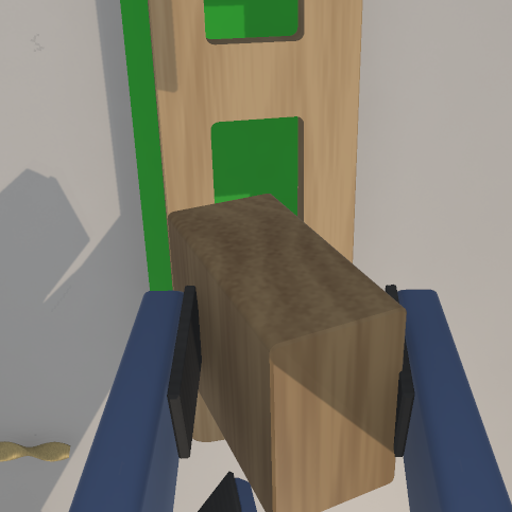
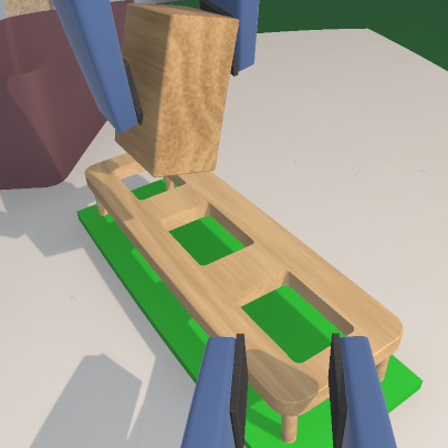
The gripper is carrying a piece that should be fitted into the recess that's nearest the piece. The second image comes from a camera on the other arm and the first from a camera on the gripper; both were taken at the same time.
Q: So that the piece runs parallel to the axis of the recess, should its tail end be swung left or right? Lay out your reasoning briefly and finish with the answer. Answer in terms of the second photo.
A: Leading end at (162, 154)
30 mm back along its center line: (172, 67)
If it were straight, that would be at (152, 69)
The difference has a component of 19.6 px right
At about 3.21 px/mm, that's 19.6 / 3.21 = 6.1 mm
Its tail end leans asin(6.1 / 30) = 12° that way, so its leading end points left
=> Left

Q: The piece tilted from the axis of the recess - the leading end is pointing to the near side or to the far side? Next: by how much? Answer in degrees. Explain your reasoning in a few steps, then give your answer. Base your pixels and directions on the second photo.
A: If it were straight, the piece would be seen about 64° from end-on
It's seen about 69° from end-on
Its tail end leans 69 - 64 = 5° to the far side, so its leading end points to the near side
=> 5° to the near side

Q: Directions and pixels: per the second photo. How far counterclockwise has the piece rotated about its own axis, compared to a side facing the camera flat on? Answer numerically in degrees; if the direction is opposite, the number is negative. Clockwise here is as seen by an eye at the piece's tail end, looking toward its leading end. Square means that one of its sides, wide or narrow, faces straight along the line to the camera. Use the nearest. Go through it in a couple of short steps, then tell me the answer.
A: Across its leading end, its midline runs from (132, 157) to (190, 151)
Square to the camera, that would run from (130, 152) to (193, 157)
So it's rolled about 27° counterclockwise
=> 27

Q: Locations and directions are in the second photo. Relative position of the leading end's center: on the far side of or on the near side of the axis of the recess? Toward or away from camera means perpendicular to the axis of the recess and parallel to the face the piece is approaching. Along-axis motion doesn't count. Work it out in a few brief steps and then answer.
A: The second photo: leading end at (162, 154), recess at (205, 231)
The first photo: leading end at (225, 277), recess at (259, 185)
Let g be the gap along the axis, d the offset away from the second photo's camera, and s the offset to the right in the second photo
s ≈ -12.2 mm
In the second photo it looks 27.1 mm out along the axis: 0.81 g + 0.58 d + 0.02 s = 27.1
In the first photo it looks 14.2 mm out along the axis: 0.42 g - 0.62 d + 0.66 s = 14.2
Solving: g = 40.0 mm, d = -8.8 mm
=> Near side
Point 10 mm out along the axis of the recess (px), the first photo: (266, 200)
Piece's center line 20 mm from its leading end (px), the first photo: (263, 326)
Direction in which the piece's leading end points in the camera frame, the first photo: [-0.44, -0.36, 0.82]
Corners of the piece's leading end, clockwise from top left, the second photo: (115, 141), (168, 136), (215, 170), (154, 178)
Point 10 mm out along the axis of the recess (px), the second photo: (202, 210)
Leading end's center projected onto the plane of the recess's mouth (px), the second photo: (175, 248)
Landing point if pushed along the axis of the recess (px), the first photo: (203, 201)
